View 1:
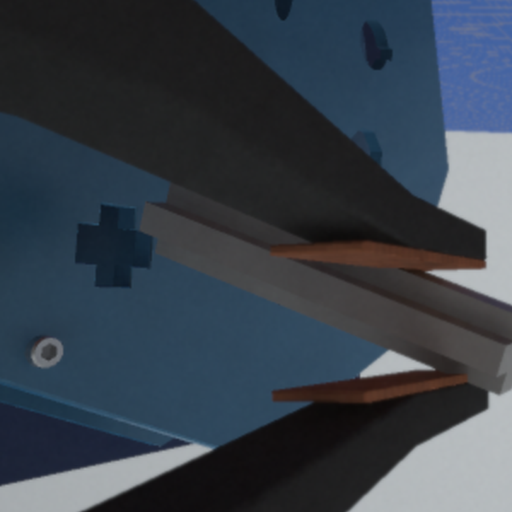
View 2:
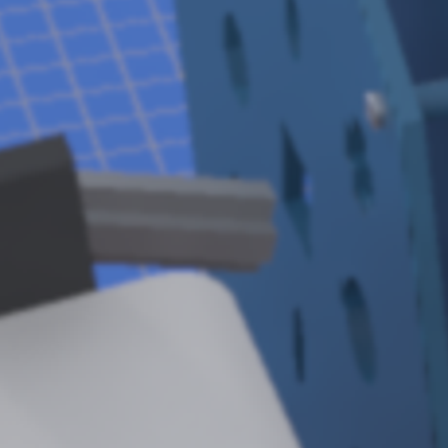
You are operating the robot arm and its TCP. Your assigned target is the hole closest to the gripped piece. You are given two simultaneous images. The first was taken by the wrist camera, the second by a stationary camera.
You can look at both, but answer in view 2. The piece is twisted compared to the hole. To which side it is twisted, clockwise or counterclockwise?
Counterclockwise
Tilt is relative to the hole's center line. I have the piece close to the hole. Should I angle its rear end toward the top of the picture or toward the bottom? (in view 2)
Bottom
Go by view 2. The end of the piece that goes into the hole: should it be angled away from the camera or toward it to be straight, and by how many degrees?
Toward the camera, 8.6°
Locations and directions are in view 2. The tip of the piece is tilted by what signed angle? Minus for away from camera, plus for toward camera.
-8.6°
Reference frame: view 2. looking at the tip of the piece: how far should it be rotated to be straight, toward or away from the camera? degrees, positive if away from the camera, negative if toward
-8.6°
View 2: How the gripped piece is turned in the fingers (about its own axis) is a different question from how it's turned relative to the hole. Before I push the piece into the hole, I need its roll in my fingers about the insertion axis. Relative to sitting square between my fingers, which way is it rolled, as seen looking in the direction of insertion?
Counterclockwise
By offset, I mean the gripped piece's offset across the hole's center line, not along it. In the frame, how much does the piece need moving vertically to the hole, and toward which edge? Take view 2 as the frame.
6.3 mm, toward the top edge
